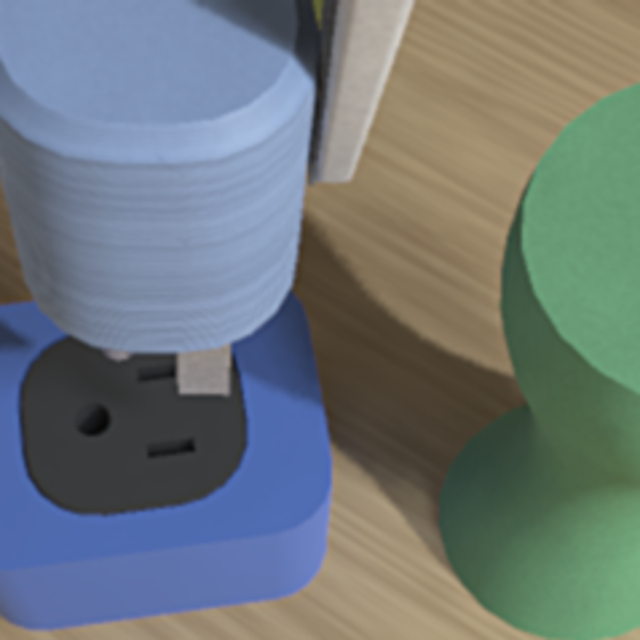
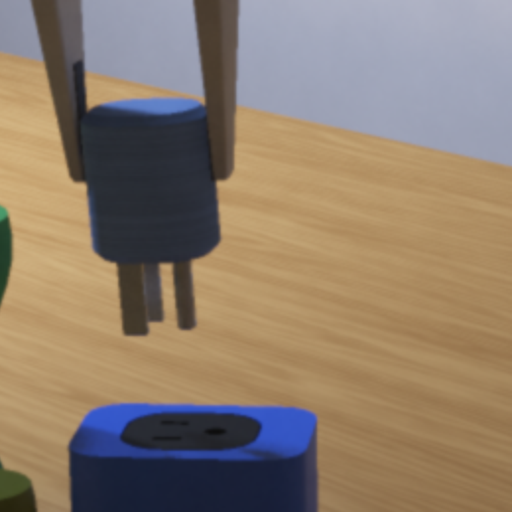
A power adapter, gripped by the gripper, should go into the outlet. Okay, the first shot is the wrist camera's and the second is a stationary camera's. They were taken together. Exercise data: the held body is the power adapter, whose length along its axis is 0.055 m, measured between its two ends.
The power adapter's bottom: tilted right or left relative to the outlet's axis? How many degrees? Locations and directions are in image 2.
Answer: 3.3 deg right

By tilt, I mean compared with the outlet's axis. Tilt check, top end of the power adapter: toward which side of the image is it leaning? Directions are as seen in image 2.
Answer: Left

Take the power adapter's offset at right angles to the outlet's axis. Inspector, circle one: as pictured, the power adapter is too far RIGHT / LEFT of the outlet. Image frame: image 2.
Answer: Left

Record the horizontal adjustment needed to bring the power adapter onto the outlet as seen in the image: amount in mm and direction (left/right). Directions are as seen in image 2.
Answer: 6 mm right

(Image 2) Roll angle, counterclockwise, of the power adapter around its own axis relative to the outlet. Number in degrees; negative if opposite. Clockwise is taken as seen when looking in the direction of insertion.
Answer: -7.7

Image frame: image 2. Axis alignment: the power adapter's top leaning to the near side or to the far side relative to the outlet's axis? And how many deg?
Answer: 0.7 deg to the far side

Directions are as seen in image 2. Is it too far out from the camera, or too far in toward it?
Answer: Too far out from the camera, 5 mm.

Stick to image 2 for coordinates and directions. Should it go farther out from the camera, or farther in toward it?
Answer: Farther in toward the camera, 5 mm.
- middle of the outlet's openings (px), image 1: (131, 414)
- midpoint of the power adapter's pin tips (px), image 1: (164, 345)
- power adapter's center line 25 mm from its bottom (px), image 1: (158, 226)
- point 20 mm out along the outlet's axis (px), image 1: (114, 344)
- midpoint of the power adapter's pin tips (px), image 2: (164, 328)
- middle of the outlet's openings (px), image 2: (191, 431)
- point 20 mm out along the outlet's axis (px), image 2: (189, 352)
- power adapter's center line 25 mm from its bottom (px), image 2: (155, 228)
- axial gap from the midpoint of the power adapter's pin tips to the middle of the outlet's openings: 25 mm
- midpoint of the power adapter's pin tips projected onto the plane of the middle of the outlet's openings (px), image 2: (166, 425)
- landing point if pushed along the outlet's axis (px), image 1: (179, 433)

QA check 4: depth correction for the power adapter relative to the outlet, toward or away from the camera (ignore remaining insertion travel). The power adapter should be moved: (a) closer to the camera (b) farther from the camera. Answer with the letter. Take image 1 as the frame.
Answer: b

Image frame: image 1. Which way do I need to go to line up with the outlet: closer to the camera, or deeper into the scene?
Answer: Deeper into the scene.
